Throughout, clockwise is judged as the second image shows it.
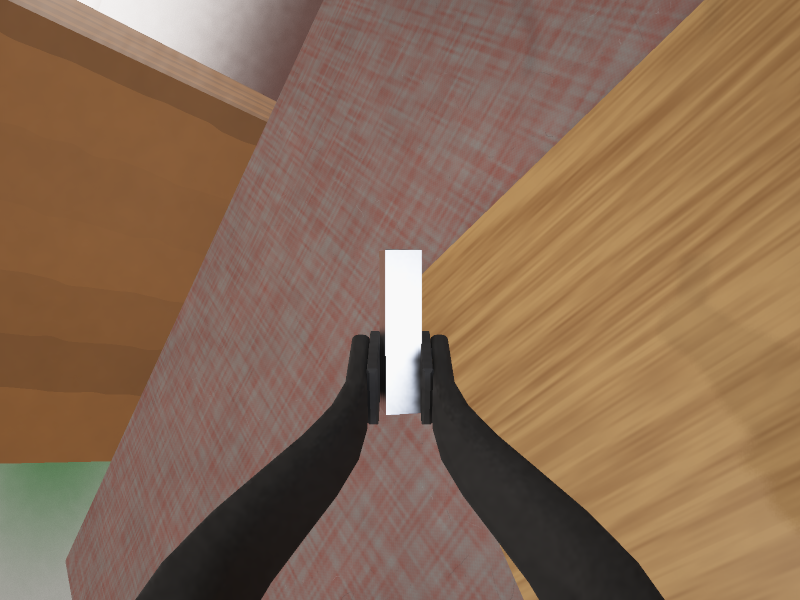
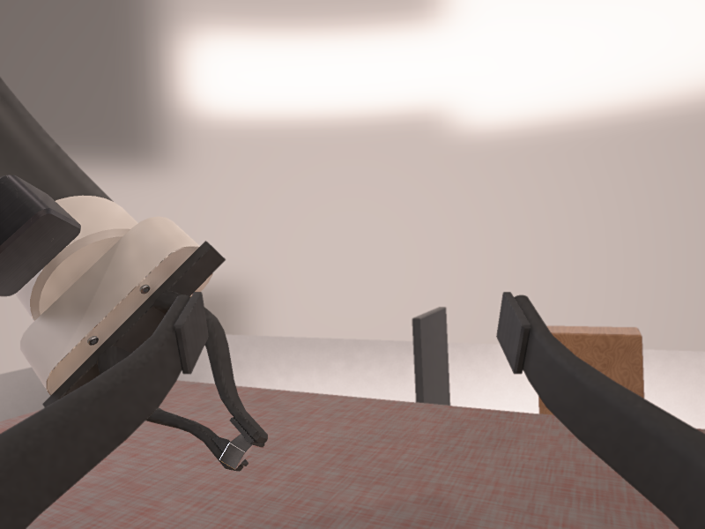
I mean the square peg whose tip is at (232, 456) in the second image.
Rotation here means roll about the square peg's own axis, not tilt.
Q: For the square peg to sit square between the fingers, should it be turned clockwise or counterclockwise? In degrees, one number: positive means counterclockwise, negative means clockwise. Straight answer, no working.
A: -12
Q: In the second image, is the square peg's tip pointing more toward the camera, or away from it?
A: Toward
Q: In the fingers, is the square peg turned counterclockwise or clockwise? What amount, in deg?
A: 12 deg counterclockwise
